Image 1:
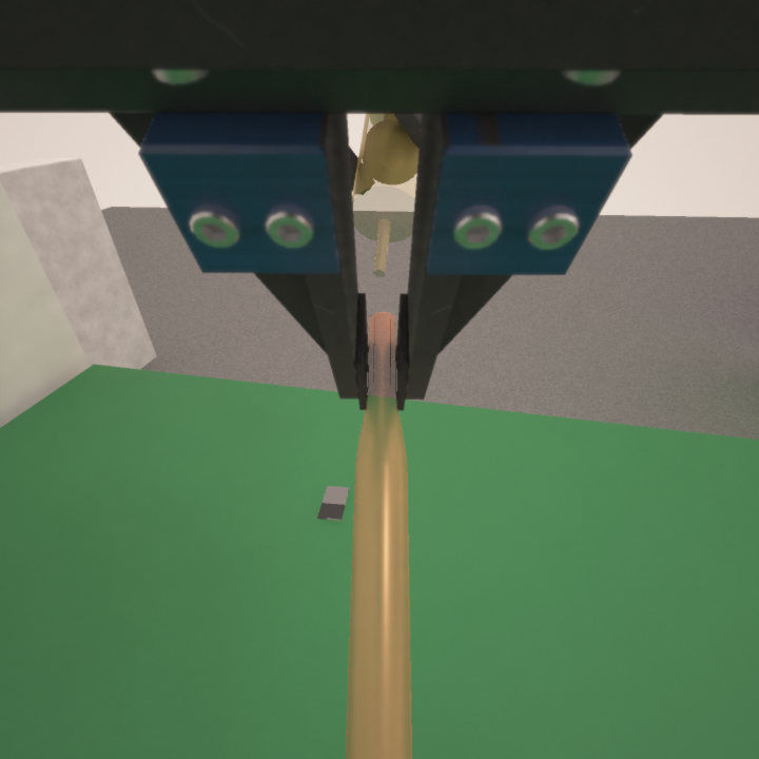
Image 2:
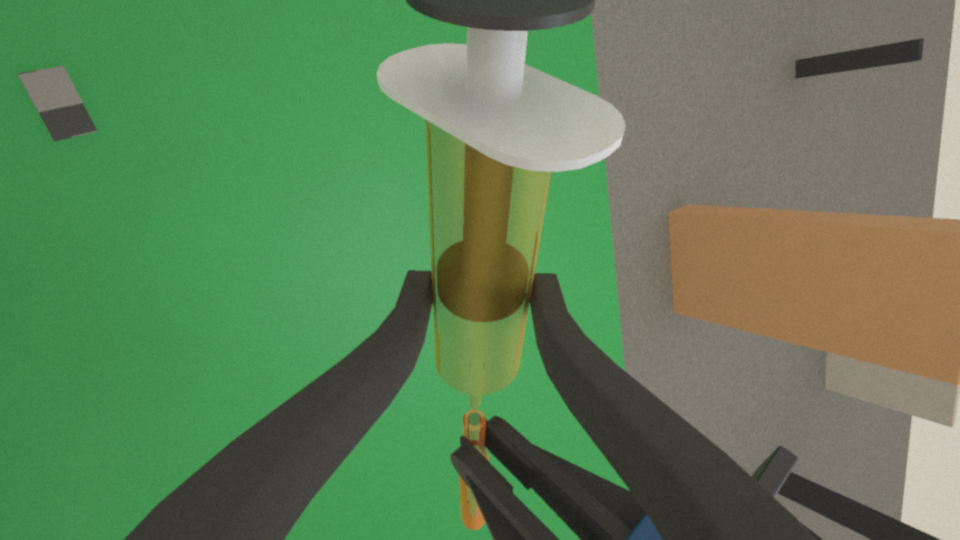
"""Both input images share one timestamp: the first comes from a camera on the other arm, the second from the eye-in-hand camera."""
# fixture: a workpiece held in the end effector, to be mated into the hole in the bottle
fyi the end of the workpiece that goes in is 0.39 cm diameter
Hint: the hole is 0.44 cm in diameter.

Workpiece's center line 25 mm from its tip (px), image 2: [477, 350]
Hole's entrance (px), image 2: [474, 418]
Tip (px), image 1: [379, 273]
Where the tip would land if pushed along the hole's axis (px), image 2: [474, 423]
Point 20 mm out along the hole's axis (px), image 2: [474, 387]

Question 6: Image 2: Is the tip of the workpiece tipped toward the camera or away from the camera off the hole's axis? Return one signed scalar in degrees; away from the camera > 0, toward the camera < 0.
-4.4

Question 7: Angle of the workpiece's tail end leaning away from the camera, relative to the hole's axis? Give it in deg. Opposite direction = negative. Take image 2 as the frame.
+4.4
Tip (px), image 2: [474, 403]
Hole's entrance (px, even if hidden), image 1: [382, 318]

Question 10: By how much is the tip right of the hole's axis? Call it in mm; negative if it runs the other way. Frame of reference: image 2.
+0.1
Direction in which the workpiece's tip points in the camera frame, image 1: [-0.09, 0.89, -0.45]
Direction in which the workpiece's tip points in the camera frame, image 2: [-0.04, 0.71, 0.70]
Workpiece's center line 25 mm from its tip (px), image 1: [386, 209]

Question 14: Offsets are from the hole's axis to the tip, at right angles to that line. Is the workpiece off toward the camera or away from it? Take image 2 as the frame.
toward

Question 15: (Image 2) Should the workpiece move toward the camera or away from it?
away
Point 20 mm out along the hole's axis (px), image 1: [383, 259]

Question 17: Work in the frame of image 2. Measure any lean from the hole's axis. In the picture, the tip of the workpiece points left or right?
left

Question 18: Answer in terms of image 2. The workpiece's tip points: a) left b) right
a
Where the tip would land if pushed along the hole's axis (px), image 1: [378, 315]
